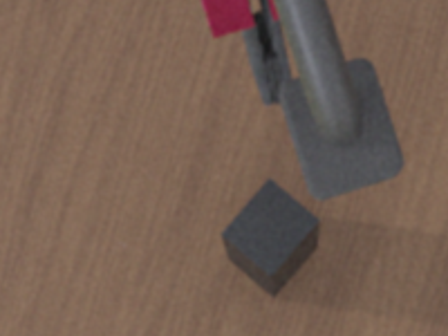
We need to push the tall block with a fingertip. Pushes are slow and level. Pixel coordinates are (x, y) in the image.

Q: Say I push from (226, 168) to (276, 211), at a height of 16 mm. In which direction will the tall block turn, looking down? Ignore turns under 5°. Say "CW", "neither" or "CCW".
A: CW
